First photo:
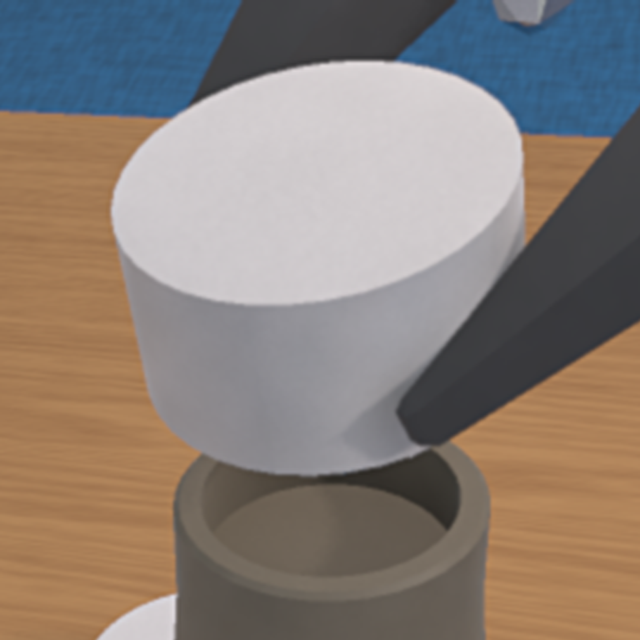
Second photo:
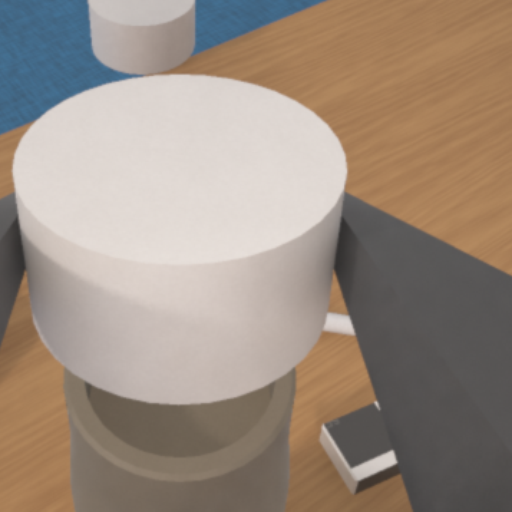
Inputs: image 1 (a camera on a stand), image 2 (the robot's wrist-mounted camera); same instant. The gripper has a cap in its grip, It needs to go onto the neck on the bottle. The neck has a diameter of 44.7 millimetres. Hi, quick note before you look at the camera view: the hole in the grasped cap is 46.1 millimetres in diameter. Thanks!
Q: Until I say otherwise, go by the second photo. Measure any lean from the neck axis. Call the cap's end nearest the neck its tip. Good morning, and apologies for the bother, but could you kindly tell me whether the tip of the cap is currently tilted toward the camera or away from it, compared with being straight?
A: Toward
